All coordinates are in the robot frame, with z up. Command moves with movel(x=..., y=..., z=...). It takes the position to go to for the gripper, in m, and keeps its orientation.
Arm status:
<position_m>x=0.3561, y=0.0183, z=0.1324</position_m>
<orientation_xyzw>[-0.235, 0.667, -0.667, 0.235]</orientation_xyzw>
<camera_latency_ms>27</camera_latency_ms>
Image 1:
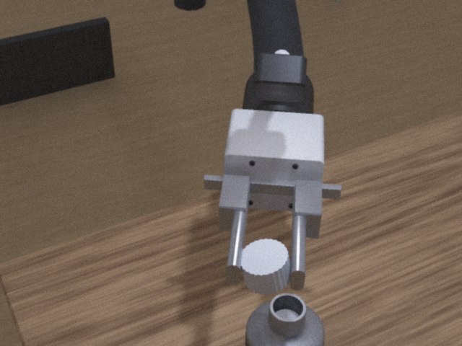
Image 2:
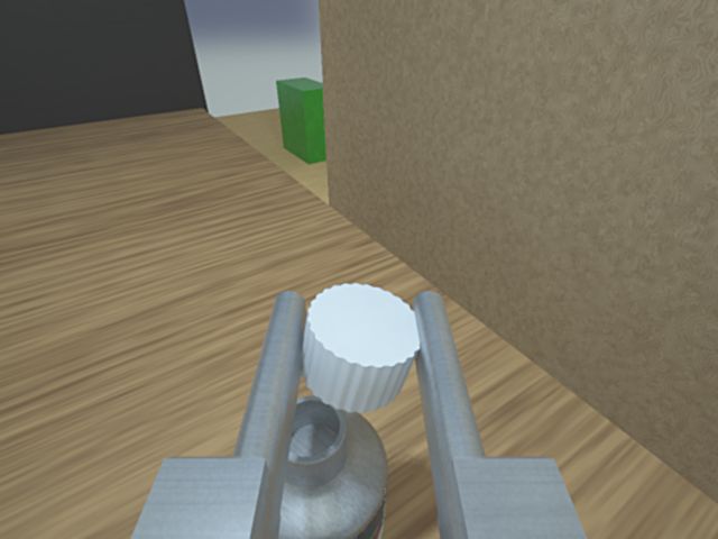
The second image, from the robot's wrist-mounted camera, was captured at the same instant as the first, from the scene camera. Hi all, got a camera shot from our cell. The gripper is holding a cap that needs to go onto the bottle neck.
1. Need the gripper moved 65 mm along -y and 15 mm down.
movel(x=0.3561, y=-0.0467, z=0.1174)
